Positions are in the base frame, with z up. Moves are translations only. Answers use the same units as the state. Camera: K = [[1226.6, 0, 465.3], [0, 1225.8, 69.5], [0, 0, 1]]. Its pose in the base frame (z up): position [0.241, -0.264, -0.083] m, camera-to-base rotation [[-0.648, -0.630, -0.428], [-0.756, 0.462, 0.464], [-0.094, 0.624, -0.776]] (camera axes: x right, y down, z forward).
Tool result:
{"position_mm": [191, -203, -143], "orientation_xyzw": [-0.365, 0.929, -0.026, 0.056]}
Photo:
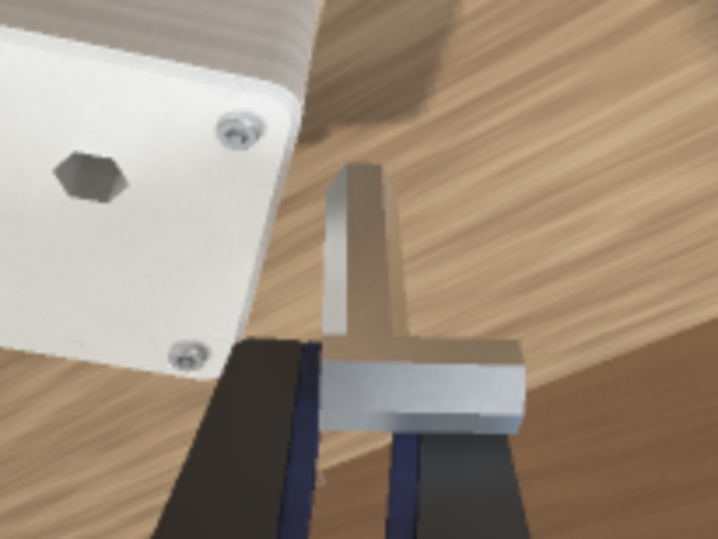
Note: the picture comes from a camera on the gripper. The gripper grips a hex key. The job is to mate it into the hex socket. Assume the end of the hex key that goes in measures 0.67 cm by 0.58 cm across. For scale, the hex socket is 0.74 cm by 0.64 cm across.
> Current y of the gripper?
-203 mm
